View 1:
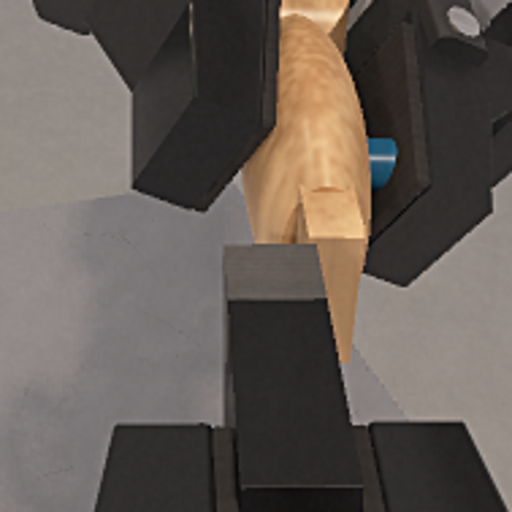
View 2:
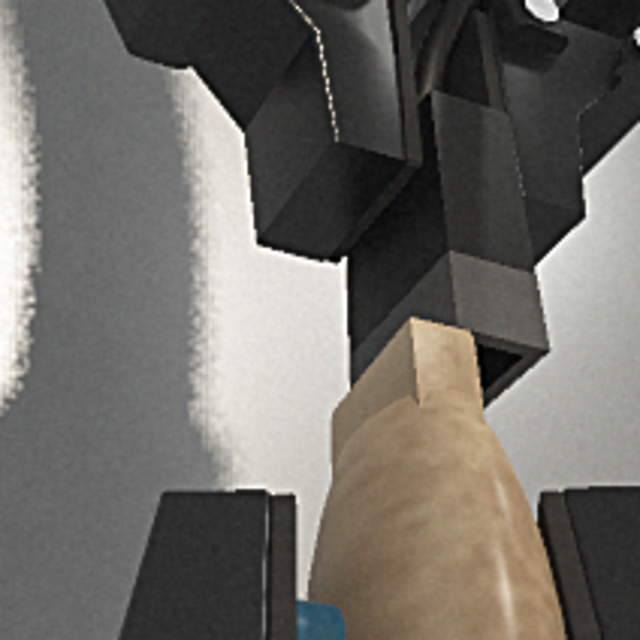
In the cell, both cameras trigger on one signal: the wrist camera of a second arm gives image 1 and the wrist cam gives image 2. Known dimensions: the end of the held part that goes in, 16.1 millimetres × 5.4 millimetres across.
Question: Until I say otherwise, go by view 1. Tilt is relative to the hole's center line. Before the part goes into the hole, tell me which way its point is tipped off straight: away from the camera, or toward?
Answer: Away
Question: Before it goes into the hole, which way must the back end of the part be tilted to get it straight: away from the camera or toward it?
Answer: The back end must be tilted 2° away from the camera.
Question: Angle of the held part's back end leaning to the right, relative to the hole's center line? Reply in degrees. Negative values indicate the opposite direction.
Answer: 0
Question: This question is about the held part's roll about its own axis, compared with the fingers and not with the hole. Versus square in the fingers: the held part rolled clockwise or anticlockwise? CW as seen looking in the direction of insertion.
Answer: Clockwise
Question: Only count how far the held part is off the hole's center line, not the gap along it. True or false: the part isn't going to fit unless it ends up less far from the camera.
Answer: False
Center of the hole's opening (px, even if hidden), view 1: (268, 326)
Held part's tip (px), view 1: (330, 301)
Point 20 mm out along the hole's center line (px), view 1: (252, 190)
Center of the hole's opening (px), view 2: (446, 393)
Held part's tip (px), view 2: (398, 372)
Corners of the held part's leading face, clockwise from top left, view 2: (410, 317), (468, 330), (387, 421), (333, 410)
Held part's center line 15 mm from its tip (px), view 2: (415, 580)
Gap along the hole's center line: 1 mm
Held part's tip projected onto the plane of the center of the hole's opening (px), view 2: (397, 365)
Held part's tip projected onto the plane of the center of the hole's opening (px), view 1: (331, 306)
